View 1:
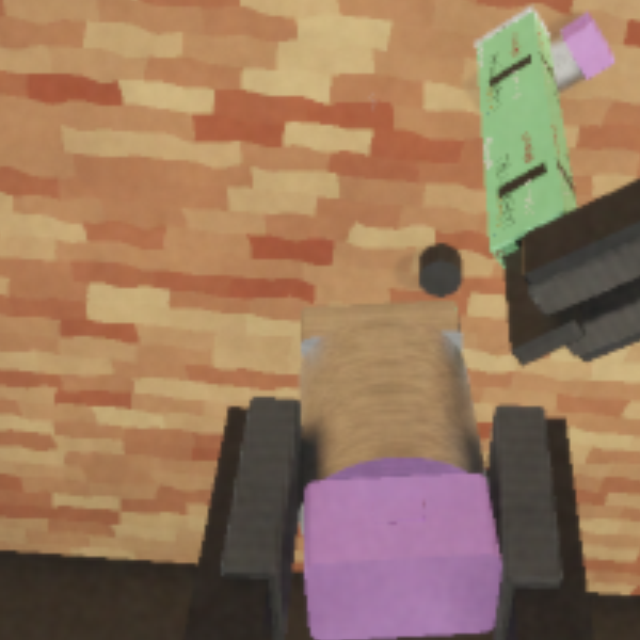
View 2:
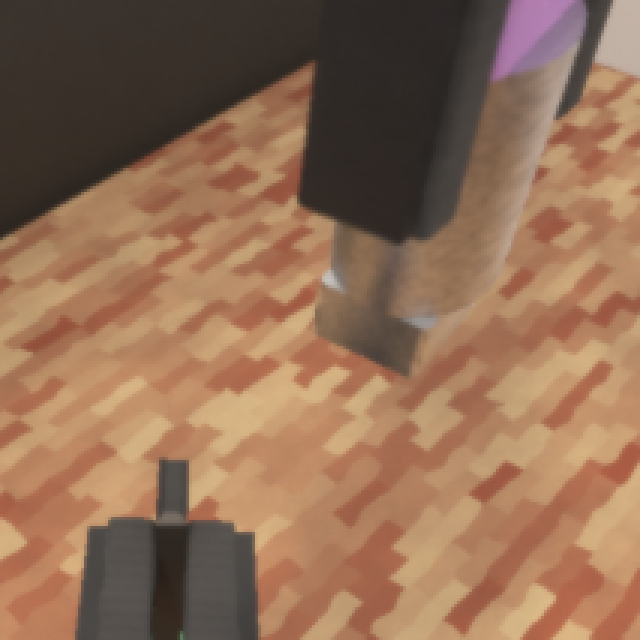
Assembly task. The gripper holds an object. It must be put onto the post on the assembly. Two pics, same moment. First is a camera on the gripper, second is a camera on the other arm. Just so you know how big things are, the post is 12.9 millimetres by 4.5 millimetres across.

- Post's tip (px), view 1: (548, 347)
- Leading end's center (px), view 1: (379, 343)
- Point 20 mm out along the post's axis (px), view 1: (556, 423)
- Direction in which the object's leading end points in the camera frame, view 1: [-0.06, -0.68, 0.73]
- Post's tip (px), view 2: (173, 485)
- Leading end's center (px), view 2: (403, 306)
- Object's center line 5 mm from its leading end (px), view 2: (411, 276)
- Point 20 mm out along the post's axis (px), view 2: (177, 370)
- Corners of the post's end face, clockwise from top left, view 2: (166, 458), (182, 459), (180, 513), (164, 512)
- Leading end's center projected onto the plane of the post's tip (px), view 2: (376, 420)
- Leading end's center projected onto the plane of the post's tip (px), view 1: (383, 269)
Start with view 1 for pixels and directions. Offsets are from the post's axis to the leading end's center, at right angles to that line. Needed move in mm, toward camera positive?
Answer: -18.7 mm
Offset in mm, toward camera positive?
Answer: 18.7 mm
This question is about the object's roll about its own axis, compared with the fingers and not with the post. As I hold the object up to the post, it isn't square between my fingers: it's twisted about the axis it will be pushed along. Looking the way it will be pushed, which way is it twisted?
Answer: Counterclockwise
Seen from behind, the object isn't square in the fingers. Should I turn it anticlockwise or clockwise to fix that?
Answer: clockwise
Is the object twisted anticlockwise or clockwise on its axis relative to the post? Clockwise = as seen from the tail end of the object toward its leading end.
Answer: Clockwise
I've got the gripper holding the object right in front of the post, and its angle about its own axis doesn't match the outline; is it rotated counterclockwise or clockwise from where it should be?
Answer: It's rotated 33° clockwise from where it should be.
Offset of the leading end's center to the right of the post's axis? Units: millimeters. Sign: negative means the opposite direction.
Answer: -28.0
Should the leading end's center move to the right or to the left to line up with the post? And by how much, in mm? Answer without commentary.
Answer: Right, 28.0 mm
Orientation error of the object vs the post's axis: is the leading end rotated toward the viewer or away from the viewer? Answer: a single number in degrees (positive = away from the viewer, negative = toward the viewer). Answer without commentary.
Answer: 2
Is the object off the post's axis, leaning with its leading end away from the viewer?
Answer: Yes
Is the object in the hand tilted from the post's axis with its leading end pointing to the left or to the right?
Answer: Left
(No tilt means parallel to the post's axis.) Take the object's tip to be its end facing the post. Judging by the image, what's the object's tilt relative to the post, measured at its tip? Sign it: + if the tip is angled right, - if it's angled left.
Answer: -5°
